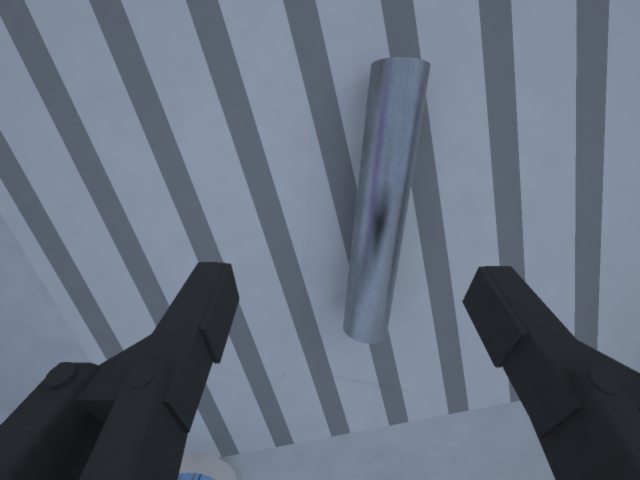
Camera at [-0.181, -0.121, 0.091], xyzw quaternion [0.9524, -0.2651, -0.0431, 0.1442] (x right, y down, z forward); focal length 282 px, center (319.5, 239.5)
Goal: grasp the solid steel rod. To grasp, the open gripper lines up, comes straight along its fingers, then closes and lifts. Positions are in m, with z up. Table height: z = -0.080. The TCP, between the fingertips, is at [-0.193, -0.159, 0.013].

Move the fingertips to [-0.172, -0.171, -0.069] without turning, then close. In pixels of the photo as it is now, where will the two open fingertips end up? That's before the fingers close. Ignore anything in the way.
[318, 219] and [440, 221]

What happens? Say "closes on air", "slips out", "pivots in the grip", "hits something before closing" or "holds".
holds
